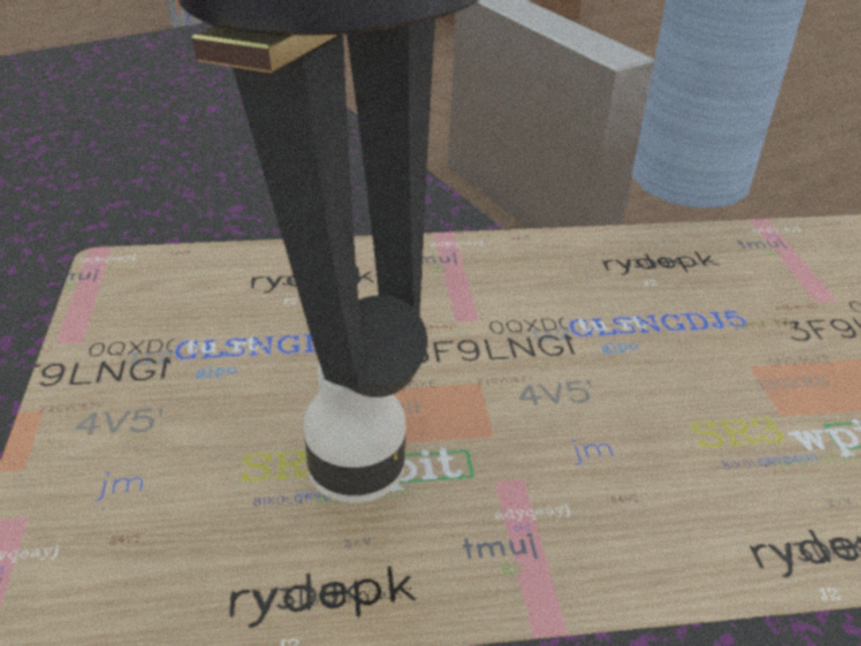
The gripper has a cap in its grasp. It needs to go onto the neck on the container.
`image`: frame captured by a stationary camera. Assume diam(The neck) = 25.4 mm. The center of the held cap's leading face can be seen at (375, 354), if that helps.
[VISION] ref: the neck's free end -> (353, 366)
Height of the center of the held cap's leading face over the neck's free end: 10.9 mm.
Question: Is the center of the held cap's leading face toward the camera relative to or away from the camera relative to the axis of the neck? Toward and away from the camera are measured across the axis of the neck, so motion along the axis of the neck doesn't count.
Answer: toward
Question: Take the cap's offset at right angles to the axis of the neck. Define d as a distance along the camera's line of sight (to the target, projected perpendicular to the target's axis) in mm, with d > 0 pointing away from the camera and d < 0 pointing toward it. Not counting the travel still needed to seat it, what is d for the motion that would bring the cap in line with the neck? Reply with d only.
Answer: 6
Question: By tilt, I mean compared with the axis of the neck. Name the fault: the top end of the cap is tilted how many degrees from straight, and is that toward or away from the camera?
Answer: 34 degrees toward the camera
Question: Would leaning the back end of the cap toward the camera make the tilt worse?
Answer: Yes
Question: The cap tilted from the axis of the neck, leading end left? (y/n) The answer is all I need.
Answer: yes
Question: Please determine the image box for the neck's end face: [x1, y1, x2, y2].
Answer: [319, 345, 386, 389]
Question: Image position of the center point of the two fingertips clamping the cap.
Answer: (374, 355)
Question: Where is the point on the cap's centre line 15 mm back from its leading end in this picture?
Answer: (380, 342)
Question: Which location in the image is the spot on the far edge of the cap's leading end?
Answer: (377, 313)
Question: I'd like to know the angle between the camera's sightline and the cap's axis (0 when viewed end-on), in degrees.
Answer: 17 degrees
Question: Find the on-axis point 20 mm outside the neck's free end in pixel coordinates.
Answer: (351, 324)
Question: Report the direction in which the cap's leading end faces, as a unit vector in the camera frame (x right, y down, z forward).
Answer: [-0.16, 0.31, 0.94]
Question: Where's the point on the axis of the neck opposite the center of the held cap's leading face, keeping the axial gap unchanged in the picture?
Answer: (352, 344)
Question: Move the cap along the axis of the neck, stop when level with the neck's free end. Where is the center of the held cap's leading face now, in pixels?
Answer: (375, 377)
